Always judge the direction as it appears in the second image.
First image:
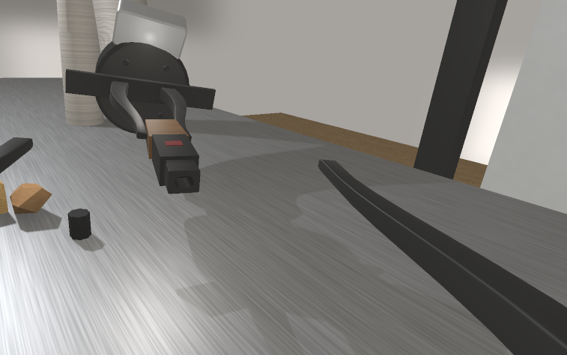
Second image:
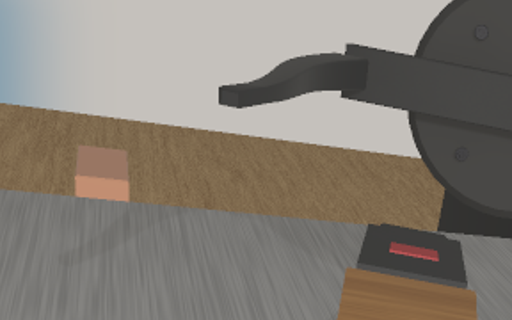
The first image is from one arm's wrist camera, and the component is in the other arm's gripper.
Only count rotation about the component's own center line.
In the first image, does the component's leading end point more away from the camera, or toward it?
toward
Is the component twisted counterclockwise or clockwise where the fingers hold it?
clockwise
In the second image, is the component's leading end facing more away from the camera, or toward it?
away
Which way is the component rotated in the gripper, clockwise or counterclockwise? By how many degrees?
clockwise, 6°
